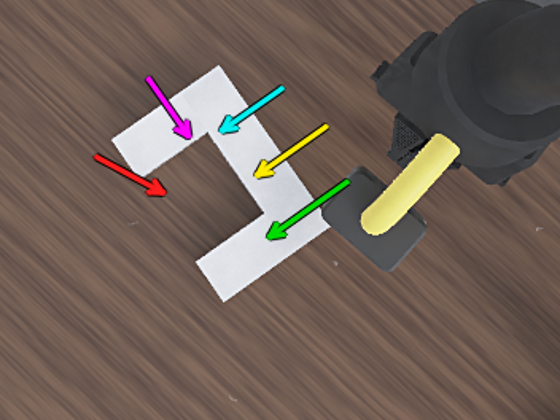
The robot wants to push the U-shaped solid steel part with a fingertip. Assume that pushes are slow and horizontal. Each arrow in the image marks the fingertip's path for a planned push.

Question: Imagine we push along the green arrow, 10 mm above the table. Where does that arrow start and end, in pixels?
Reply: From (347, 181) to (269, 236)

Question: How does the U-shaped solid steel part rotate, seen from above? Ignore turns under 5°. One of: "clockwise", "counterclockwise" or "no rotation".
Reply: clockwise
